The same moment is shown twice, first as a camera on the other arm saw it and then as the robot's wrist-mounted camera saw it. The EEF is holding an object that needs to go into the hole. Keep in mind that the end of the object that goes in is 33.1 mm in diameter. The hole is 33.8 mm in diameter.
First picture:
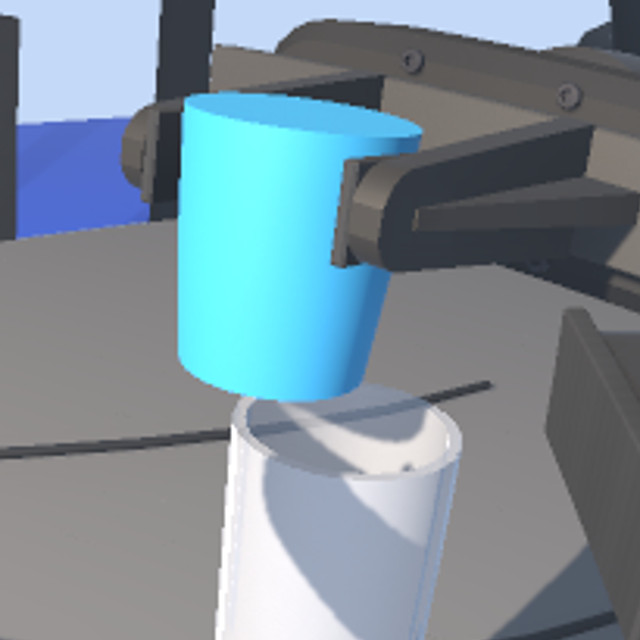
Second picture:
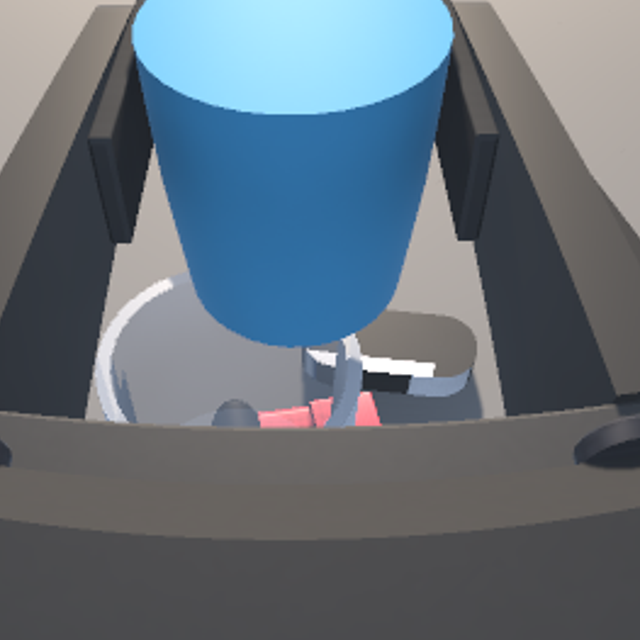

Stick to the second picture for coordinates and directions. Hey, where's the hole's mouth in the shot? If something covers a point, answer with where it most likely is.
[228, 361]
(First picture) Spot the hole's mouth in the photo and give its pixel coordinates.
[348, 424]
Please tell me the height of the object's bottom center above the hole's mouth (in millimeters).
10.6 mm
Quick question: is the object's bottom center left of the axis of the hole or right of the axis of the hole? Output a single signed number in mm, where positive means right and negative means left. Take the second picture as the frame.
9.8
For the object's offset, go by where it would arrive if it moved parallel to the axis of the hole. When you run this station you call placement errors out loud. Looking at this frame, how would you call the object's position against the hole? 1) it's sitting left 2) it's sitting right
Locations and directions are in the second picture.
2
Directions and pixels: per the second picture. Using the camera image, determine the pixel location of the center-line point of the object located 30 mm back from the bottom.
[293, 89]
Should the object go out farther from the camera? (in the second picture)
No
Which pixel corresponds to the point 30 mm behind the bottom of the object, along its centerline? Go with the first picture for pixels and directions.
[295, 175]
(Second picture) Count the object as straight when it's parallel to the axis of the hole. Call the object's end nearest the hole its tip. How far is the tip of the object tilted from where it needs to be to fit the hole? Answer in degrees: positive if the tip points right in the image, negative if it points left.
+2°
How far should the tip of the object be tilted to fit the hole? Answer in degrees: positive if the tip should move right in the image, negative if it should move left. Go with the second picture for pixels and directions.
-2°
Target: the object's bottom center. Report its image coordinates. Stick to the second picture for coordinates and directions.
[295, 263]
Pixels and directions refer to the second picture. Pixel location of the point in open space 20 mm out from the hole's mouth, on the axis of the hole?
[221, 267]
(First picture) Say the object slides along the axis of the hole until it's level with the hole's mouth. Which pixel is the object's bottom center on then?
[266, 422]
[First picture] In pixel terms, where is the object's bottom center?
[271, 361]
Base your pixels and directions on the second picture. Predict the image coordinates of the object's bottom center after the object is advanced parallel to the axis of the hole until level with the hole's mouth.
[294, 310]
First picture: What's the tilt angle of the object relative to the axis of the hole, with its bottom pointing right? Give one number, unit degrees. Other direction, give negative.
-2
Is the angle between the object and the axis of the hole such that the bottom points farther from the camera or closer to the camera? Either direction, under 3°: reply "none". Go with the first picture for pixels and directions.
none
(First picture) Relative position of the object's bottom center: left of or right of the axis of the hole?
left
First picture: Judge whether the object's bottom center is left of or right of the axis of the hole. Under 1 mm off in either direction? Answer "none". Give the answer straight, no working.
left
